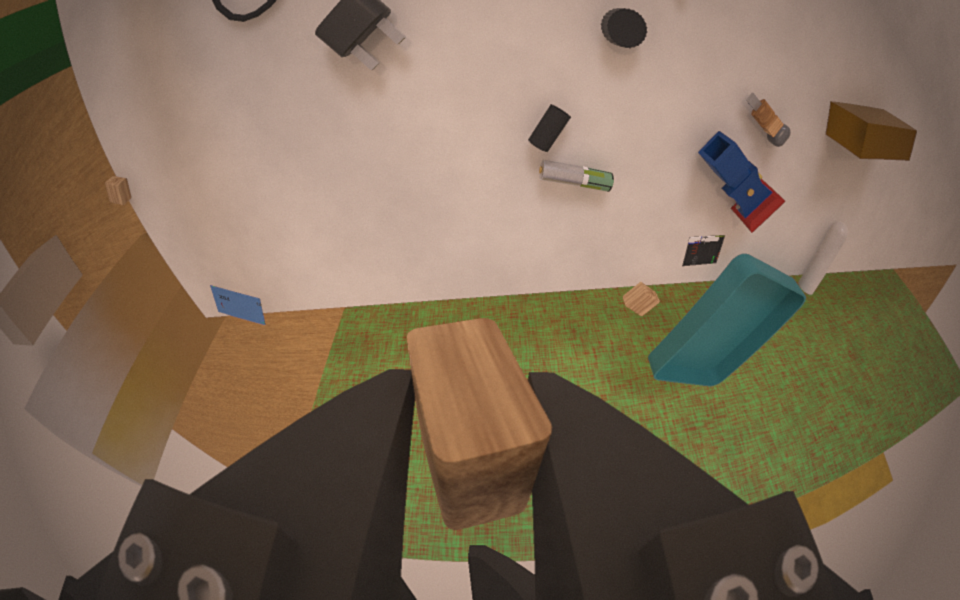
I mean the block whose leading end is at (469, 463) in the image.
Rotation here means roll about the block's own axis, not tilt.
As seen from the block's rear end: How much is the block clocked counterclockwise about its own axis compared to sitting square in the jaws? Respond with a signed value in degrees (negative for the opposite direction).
17

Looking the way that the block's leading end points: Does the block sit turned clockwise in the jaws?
No

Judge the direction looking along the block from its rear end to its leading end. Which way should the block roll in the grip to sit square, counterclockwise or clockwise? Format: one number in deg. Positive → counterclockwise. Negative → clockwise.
-17
